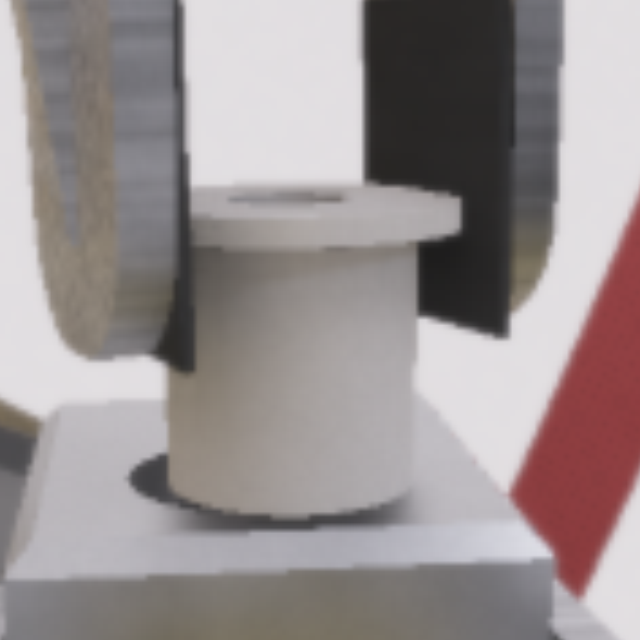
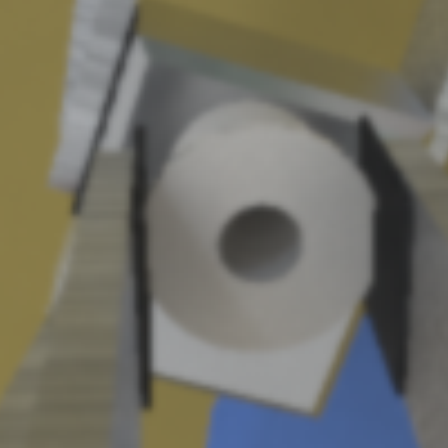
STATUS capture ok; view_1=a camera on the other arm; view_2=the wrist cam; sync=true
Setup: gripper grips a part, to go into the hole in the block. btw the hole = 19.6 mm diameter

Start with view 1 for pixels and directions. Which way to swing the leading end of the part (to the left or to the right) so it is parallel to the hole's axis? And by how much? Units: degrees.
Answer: 0.0 deg
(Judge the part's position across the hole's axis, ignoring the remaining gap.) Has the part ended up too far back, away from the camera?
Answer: No
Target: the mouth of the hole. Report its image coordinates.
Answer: (248, 474)
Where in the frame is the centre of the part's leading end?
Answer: (291, 476)
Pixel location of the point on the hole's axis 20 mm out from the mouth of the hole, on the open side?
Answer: (244, 225)
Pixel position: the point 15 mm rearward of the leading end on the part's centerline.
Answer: (289, 285)
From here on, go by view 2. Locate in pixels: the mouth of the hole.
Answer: (260, 206)
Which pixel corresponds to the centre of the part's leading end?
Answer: (246, 176)
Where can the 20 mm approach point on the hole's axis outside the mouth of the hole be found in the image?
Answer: (275, 272)
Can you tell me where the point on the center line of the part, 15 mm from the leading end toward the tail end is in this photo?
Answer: (256, 221)
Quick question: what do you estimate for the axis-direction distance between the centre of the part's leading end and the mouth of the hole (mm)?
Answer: 0.8
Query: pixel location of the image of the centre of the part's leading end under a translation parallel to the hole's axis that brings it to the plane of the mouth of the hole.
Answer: (246, 174)
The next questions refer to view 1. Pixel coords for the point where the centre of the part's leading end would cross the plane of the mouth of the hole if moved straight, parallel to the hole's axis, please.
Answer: (291, 486)
